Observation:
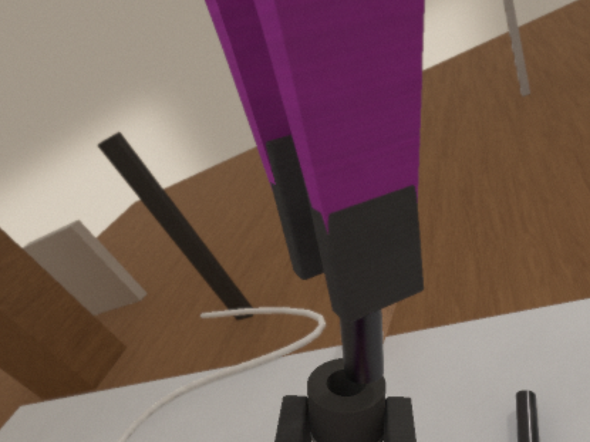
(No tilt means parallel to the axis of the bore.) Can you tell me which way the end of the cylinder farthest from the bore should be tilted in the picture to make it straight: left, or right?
Right

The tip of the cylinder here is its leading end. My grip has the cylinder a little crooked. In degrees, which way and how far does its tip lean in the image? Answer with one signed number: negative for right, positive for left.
-3°

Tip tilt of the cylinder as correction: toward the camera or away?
As correction, the tip should be tilted 5° away from the camera.

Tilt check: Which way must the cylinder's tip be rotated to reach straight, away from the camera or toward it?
The tip must be rotated 5° away from the camera.

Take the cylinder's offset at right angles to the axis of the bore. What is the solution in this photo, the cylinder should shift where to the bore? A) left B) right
A

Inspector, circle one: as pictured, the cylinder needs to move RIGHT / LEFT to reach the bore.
Left

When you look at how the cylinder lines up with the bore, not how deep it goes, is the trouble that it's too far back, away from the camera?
No
